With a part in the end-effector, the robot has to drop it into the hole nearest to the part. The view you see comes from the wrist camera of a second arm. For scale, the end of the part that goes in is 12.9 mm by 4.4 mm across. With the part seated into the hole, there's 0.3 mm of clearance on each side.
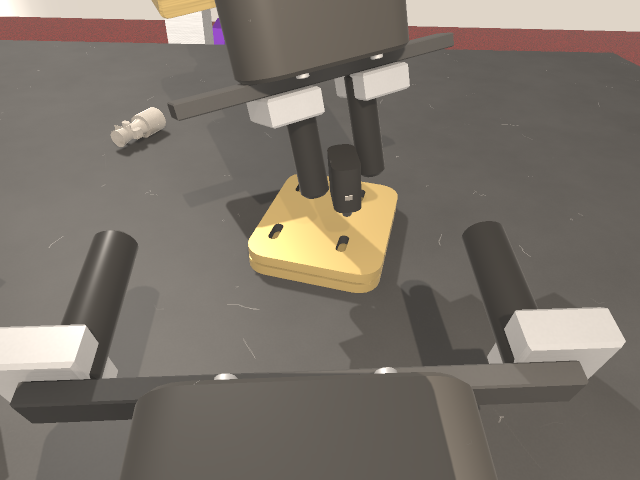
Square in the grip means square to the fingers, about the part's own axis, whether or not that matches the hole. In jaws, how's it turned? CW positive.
+25.0°

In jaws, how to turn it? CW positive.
-25.0°

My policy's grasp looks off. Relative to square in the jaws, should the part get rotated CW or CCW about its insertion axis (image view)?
CCW

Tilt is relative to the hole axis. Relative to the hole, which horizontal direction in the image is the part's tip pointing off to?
Right

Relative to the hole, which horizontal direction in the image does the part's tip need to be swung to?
Left

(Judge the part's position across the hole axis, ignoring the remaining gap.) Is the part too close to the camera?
No.

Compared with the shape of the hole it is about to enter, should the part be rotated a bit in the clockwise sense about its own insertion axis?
Yes
